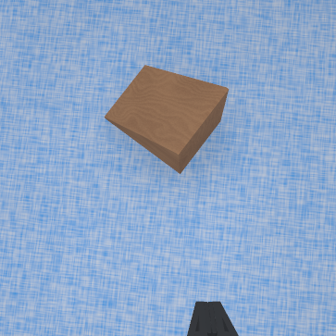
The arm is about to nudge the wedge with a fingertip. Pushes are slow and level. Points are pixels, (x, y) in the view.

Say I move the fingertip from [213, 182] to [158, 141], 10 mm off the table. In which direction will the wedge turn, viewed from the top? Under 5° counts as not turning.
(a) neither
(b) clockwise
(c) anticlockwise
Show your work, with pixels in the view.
In the view, it goes mostly left.
The center of mass is at [172, 119].
The push's line passes below the center of mass.
Pushing left, below the center of mass, turns it clockwise.
Answer: b
